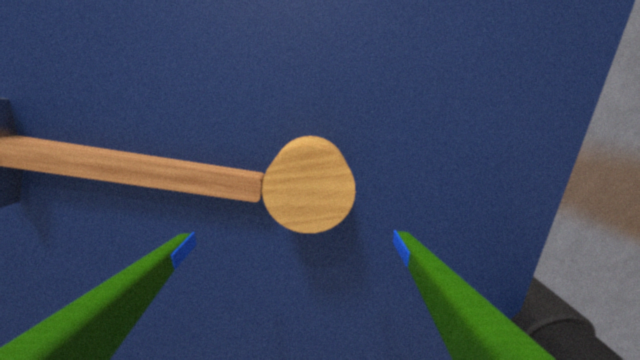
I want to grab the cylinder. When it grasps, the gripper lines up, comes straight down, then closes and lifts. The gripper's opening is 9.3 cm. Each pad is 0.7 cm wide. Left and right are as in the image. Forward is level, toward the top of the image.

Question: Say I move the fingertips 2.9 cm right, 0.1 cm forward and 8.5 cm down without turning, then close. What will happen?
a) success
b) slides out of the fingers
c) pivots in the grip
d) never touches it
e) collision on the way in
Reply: e

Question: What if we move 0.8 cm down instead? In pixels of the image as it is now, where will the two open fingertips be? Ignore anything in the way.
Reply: (203, 229) and (388, 228)

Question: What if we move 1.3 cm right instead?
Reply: (223, 238) and (420, 236)

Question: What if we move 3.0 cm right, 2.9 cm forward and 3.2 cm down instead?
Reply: (269, 162) and (433, 161)

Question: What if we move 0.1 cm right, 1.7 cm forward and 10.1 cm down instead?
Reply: (251, 155) and (359, 155)
